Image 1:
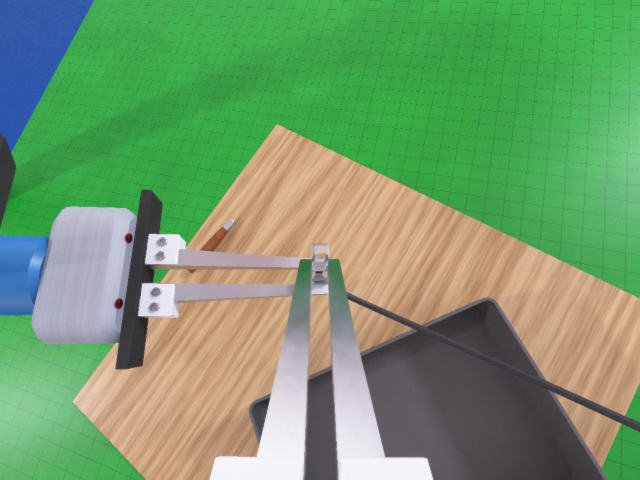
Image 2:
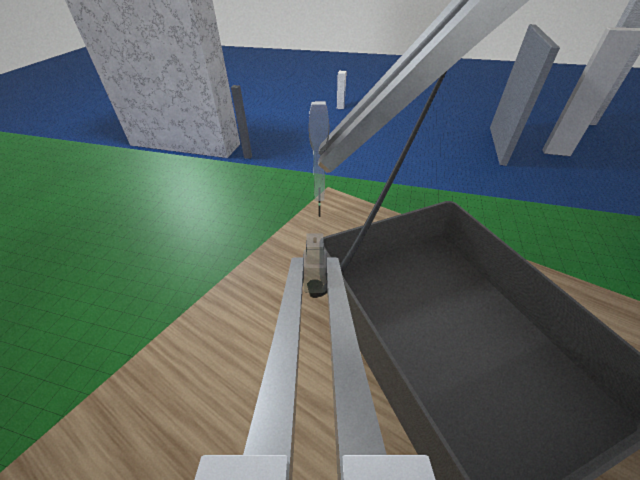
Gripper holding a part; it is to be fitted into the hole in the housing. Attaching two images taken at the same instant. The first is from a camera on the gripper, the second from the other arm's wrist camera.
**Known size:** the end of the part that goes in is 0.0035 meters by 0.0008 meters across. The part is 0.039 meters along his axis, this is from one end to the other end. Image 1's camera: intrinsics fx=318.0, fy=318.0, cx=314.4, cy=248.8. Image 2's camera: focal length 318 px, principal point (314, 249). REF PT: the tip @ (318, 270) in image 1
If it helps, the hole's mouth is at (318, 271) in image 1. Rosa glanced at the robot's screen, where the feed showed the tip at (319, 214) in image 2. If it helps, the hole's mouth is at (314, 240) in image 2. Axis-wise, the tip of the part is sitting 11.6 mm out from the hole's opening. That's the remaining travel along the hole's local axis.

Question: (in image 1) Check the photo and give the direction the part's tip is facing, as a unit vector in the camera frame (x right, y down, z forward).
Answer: [0.00, 0.29, 0.96]
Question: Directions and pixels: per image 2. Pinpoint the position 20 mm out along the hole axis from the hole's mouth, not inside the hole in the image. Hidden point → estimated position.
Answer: (314, 194)
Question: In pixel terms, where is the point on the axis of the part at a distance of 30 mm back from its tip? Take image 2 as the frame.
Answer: (318, 133)
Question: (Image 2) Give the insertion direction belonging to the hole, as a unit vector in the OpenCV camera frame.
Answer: [0.00, 0.81, 0.59]
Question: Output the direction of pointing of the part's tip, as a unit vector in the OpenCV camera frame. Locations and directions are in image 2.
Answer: [0.02, 0.82, 0.57]
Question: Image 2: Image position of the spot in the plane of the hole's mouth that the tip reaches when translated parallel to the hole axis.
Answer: (319, 239)
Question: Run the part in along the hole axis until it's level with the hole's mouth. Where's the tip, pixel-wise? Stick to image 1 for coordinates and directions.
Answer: (319, 274)
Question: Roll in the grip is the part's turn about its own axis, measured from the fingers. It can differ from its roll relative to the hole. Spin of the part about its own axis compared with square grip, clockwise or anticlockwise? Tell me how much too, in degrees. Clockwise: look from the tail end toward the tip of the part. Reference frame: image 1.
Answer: Unclear from this view: probably between 7.0 deg clockwise and 29.0 deg anticlockwise. I'd look again from closer, or from another side.
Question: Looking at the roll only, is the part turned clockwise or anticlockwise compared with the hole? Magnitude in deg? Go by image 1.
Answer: Unclear from this view: somewhere between 5.0 deg clockwise and 32.0 deg anticlockwise. A closer look or another angle would help.
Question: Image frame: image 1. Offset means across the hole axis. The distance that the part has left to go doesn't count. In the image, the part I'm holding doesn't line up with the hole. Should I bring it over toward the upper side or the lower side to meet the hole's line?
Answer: upper
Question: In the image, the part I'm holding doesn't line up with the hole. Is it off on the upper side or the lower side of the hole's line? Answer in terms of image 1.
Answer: lower
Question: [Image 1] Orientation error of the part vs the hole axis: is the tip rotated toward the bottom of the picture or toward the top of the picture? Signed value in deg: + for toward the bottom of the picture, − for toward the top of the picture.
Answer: 0.9
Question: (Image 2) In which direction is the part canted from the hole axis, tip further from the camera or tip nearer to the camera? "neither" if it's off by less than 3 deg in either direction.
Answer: neither
